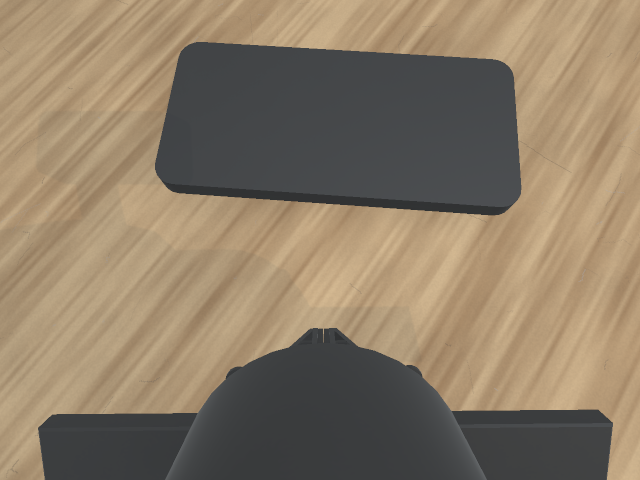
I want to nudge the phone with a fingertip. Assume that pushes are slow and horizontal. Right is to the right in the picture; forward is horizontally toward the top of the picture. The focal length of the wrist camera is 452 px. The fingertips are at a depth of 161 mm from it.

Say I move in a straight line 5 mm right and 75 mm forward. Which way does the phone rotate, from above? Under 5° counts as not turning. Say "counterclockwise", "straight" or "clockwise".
straight

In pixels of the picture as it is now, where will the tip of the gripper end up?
(334, 148)
